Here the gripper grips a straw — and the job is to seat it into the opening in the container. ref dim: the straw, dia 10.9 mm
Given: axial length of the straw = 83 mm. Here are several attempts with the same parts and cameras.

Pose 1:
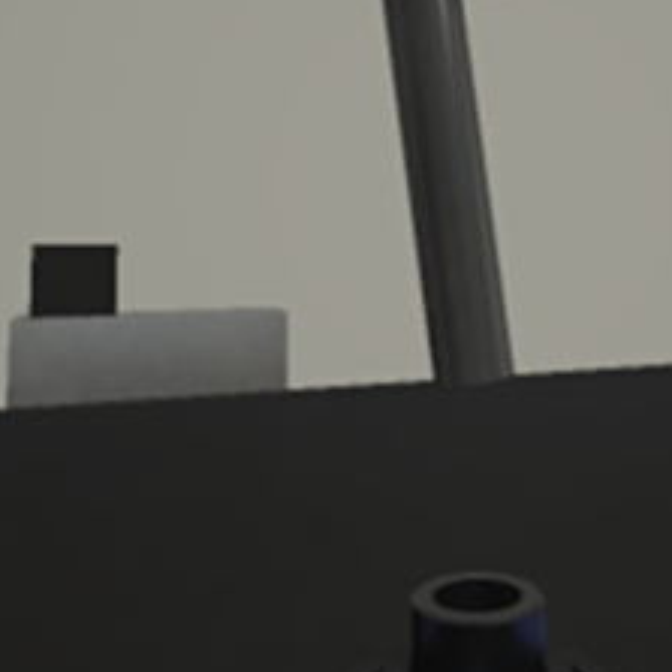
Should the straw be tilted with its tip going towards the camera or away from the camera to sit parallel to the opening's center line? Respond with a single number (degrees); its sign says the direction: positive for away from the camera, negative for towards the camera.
-4
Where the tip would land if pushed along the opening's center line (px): (475, 593)
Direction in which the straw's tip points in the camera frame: [0.14, 0.99, -0.04]

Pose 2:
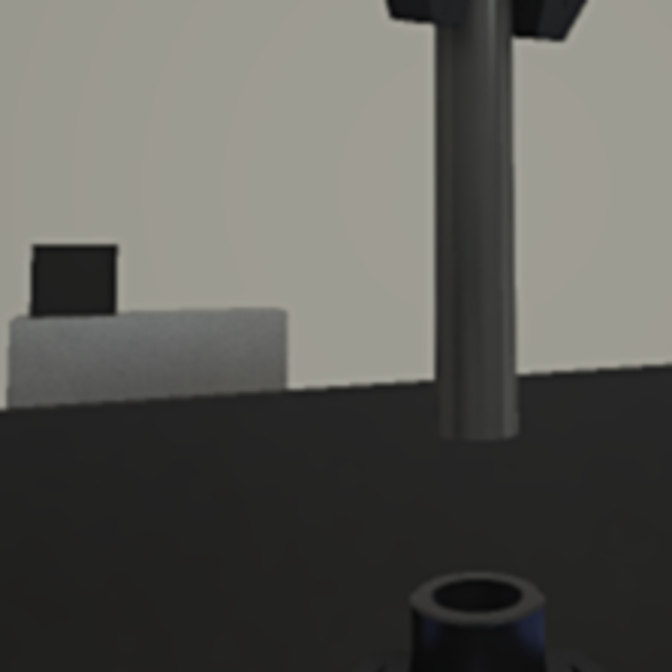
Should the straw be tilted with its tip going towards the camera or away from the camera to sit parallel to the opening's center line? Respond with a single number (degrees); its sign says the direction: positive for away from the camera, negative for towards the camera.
0
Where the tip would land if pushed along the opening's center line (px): (477, 594)
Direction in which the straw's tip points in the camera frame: [0.01, 0.99, -0.11]

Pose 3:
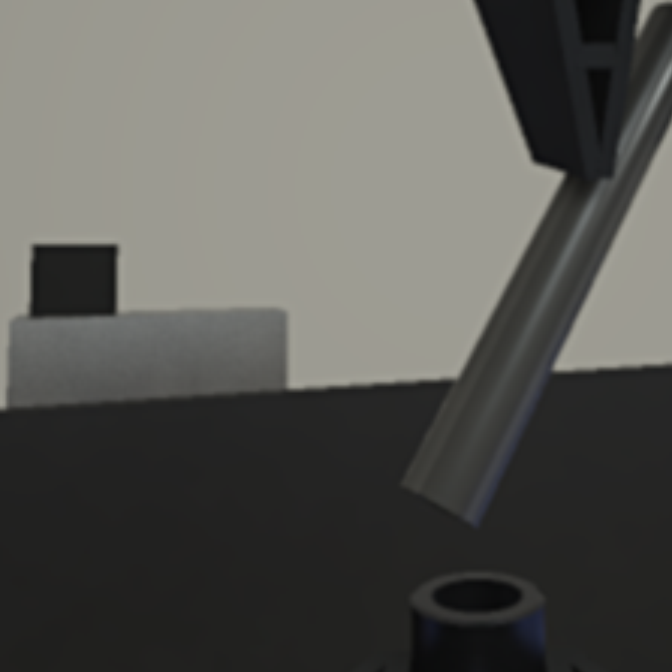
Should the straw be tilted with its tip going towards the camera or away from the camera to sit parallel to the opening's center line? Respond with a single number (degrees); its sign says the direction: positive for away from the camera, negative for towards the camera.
17
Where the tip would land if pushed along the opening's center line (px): (438, 601)
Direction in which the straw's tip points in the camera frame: [-0.46, 0.81, -0.36]

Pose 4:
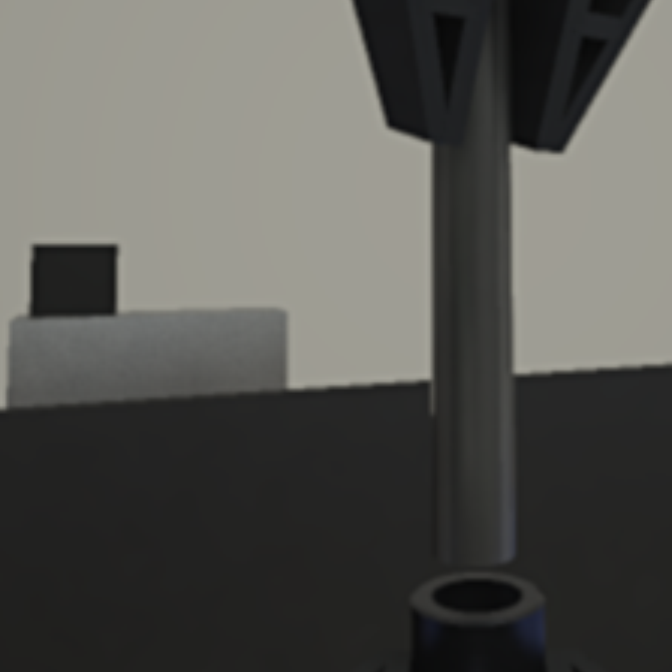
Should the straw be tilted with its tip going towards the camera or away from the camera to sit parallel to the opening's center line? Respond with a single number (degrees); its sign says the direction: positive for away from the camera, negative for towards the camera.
0
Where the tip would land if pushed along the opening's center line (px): (474, 594)
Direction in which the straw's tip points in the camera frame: [0.01, 0.99, -0.10]

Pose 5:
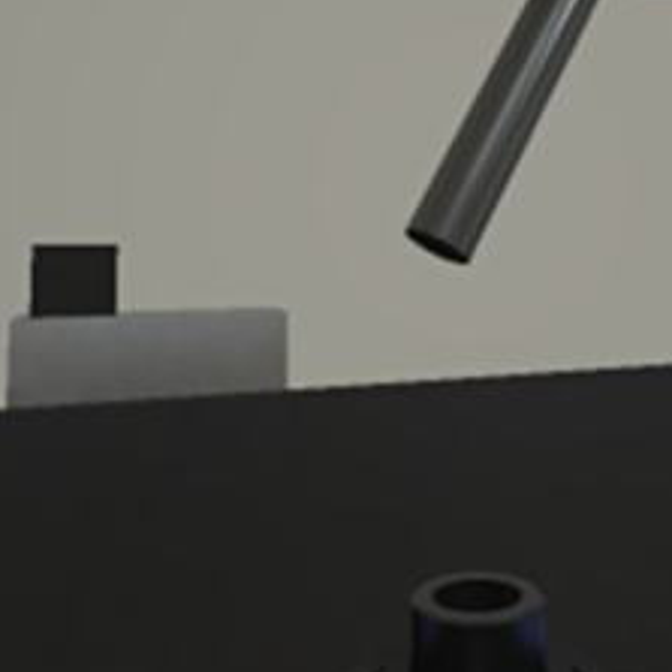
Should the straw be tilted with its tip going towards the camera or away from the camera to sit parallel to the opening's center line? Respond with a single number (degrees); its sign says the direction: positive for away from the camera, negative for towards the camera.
15
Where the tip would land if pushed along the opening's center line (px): (437, 560)
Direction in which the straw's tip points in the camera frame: [-0.43, 0.84, -0.33]

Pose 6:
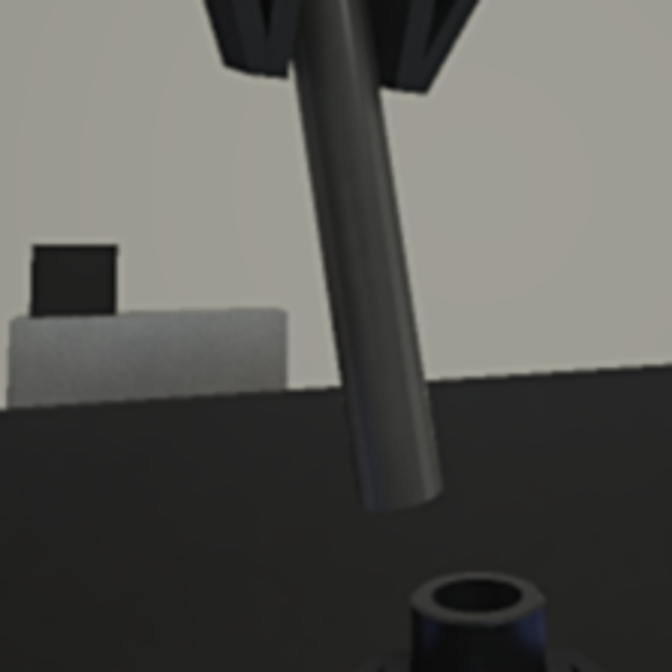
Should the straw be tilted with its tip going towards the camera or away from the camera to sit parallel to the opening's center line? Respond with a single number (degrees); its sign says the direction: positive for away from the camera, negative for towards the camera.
-4
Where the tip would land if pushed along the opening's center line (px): (400, 598)
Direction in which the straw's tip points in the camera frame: [0.15, 0.99, -0.02]

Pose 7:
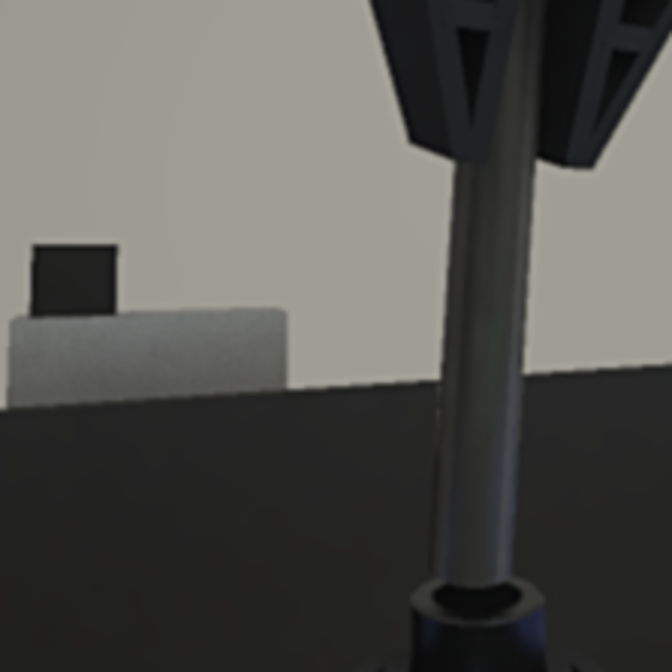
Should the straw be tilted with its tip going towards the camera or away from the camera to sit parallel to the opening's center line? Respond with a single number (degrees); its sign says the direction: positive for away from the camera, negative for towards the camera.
-6
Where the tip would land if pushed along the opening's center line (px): (469, 590)
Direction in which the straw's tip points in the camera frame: [-0.06, 1.00, -0.01]
